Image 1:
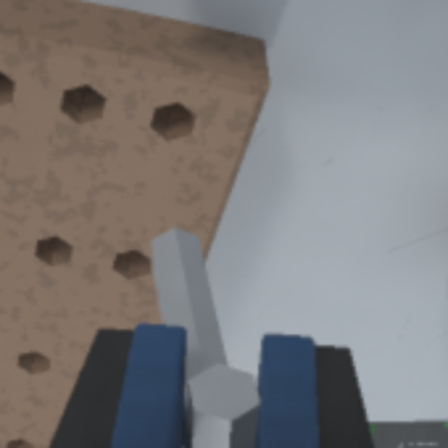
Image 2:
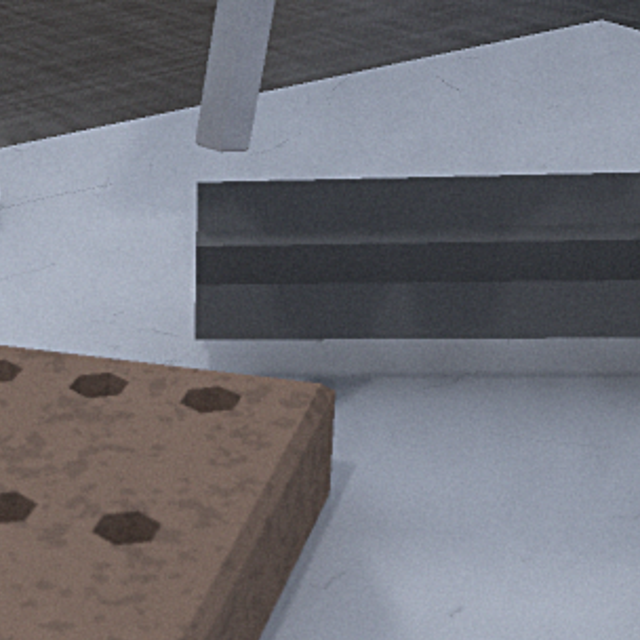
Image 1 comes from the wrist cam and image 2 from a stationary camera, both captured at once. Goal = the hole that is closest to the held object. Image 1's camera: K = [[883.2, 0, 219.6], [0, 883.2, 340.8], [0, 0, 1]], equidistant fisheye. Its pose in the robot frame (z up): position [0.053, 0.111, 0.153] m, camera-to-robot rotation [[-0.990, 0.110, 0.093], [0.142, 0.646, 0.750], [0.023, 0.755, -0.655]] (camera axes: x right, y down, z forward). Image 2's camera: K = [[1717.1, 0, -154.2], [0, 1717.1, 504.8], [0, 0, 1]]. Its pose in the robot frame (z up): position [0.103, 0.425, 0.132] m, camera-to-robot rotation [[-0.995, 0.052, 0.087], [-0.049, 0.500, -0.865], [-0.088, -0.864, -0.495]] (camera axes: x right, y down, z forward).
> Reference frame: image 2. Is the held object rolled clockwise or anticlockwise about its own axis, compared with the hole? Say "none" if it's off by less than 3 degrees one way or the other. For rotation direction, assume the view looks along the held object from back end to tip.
Anticlockwise

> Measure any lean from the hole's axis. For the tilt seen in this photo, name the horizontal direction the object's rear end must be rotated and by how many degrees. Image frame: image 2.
Left, 8°

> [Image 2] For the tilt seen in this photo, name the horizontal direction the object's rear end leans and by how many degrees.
Right, 8°

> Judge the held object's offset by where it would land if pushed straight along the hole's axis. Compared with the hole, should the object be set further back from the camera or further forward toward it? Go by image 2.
Further forward

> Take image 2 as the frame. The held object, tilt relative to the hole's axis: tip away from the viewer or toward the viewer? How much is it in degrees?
2 degrees toward
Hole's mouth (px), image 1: (173, 121)
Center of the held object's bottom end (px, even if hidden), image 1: (174, 246)
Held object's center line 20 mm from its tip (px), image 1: (193, 342)
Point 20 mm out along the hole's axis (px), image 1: (171, 190)
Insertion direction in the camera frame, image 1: [-0.02, -0.76, 0.66]
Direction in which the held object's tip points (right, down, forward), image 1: [-0.16, -0.72, 0.68]
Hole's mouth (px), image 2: (210, 399)
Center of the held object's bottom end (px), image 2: (221, 144)
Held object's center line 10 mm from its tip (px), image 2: (234, 70)
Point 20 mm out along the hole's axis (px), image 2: (213, 269)
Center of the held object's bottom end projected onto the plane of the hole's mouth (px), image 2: (216, 391)
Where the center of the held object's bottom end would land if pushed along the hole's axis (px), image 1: (177, 109)

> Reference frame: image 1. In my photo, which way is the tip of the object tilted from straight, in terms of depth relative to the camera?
Away from the camera

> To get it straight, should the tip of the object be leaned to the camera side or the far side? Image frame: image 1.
Lean it 3° to the camera side.
